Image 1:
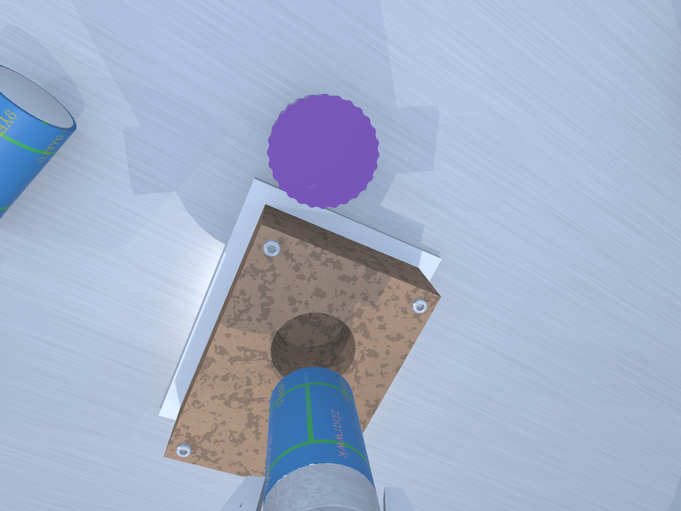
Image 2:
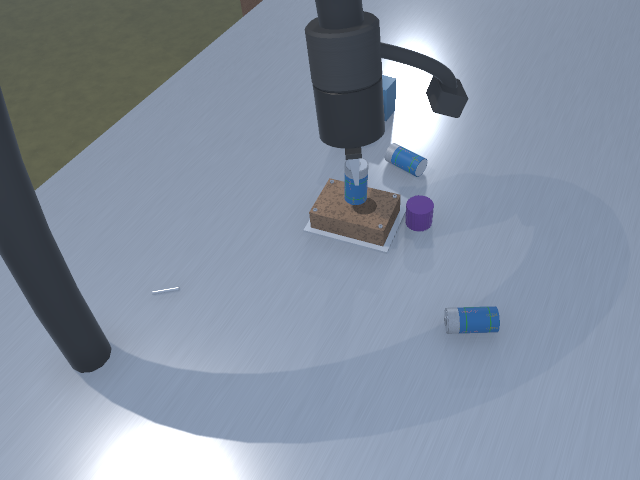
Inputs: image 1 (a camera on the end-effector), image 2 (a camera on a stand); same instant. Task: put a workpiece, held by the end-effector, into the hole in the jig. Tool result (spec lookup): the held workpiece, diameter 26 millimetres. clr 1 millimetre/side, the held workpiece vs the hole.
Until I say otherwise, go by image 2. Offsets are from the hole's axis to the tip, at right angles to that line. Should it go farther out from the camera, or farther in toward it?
Farther in toward the camera, 0.8 mm.
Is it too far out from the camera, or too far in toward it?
Too far out from the camera, 0.8 mm.
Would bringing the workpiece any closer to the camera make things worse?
No
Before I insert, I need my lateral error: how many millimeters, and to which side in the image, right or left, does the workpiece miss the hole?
10.4 mm, left
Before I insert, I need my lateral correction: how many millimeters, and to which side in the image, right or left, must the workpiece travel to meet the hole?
10.4 mm, right
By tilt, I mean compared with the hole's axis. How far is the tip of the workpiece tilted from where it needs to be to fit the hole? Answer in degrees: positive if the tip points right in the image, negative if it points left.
-3°
